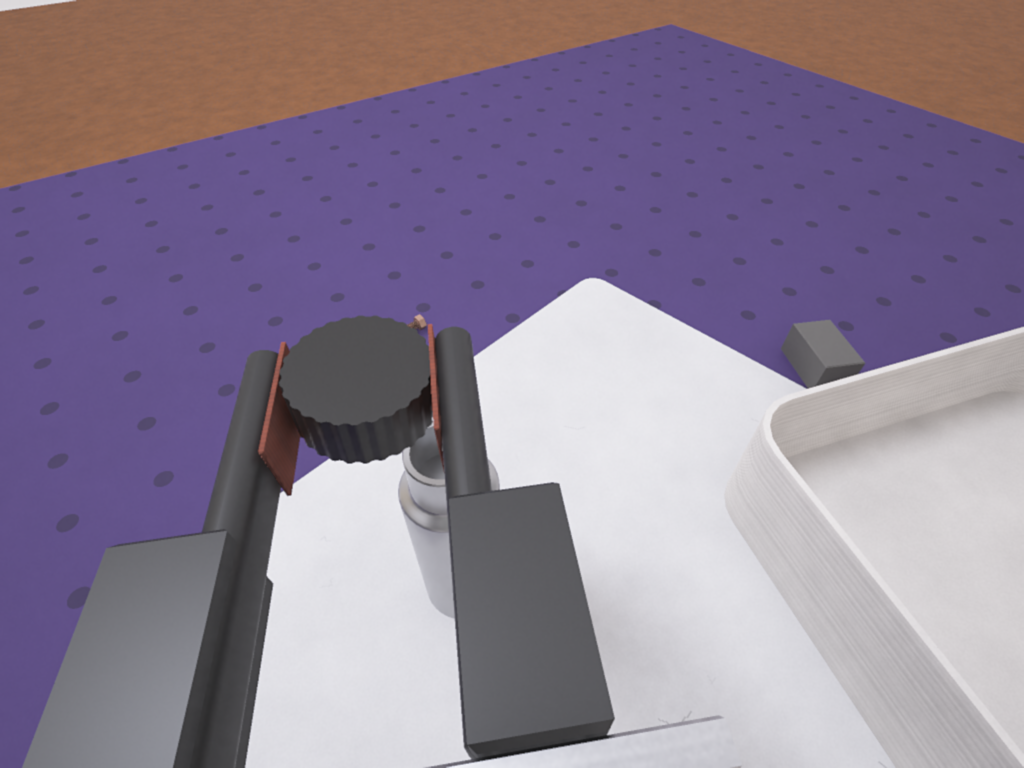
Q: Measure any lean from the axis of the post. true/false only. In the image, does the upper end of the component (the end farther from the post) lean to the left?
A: false

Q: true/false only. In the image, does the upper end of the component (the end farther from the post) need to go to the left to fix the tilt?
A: true

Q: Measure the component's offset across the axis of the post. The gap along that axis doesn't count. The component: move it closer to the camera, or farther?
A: Farther

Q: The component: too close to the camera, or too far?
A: Too close

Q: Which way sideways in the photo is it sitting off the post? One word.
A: left

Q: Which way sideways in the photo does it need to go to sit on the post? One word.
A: right
